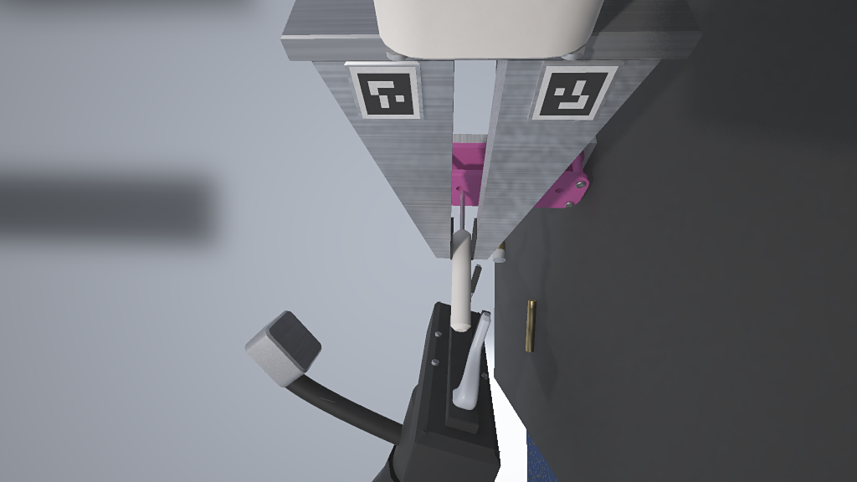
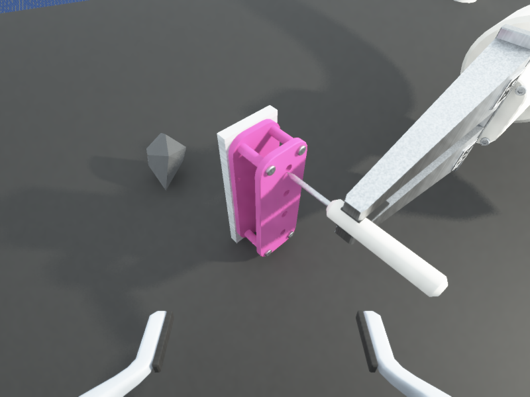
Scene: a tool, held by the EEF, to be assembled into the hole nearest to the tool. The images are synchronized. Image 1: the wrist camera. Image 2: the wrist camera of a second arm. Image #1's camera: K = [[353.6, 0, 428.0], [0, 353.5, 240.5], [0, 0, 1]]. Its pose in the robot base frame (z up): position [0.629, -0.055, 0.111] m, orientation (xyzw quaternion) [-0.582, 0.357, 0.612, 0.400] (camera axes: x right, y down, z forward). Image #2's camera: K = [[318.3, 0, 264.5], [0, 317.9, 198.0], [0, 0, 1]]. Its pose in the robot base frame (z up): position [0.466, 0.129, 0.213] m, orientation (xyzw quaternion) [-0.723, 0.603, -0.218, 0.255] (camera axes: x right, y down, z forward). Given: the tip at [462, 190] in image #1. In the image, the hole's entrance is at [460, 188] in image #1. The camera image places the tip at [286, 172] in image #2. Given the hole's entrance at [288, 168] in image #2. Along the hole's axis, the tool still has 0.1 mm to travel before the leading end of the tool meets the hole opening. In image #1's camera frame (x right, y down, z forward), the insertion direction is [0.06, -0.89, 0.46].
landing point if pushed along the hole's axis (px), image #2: [286, 172]
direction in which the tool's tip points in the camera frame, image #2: [-0.67, -0.57, 0.46]
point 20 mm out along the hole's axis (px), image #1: [459, 219]
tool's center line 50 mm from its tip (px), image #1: [461, 273]
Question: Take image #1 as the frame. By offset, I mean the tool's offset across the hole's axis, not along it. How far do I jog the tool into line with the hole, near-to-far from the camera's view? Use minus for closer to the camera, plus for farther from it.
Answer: -1.3 mm
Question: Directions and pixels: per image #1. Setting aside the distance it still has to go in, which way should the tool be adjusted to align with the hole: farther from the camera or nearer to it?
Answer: Nearer
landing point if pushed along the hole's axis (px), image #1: [462, 190]
